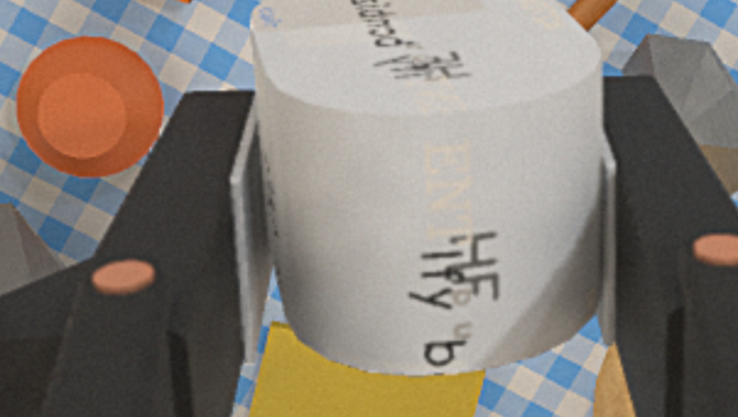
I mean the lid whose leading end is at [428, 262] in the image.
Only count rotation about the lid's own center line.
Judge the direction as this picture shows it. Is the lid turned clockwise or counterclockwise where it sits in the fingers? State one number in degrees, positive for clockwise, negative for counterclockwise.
-11.0

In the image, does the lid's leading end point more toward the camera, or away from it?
away

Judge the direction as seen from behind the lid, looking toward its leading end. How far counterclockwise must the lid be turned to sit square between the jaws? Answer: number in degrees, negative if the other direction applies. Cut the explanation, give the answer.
-11.0

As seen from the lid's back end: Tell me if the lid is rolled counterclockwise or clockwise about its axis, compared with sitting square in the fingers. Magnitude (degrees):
counterclockwise, 11.0 degrees
